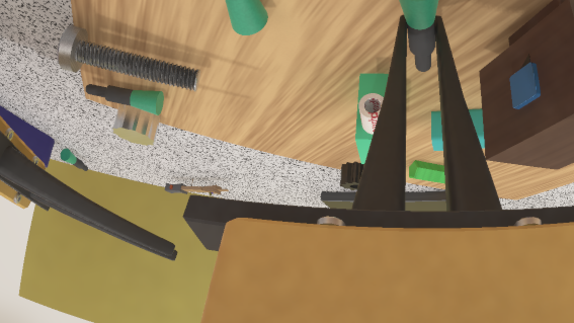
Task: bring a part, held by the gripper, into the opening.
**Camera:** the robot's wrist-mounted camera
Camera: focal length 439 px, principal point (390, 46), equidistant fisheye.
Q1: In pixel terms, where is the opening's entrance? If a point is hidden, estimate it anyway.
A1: (372, 105)
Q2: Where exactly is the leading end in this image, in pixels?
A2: (423, 67)
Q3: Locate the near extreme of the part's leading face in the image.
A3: (423, 72)
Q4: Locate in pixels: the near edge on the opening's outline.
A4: (372, 113)
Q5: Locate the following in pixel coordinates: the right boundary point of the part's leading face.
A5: (429, 66)
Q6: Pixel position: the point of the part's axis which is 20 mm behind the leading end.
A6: (421, 34)
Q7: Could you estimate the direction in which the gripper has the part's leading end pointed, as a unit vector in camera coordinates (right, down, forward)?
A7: [0.09, 0.54, 0.83]
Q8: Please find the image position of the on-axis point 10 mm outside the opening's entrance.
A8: (370, 92)
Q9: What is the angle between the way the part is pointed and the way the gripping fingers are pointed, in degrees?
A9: 72
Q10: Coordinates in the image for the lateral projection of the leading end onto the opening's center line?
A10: (371, 93)
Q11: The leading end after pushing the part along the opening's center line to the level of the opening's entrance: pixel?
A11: (422, 79)
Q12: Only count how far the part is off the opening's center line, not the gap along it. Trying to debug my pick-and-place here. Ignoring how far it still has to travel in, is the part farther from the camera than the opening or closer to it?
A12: Farther
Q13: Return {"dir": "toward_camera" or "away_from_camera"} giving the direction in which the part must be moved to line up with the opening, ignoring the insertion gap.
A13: {"dir": "toward_camera"}
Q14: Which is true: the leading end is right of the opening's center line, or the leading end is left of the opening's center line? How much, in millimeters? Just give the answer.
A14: 18 mm right
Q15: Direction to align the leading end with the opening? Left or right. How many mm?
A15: 18 mm left
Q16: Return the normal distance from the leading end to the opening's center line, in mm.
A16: 21
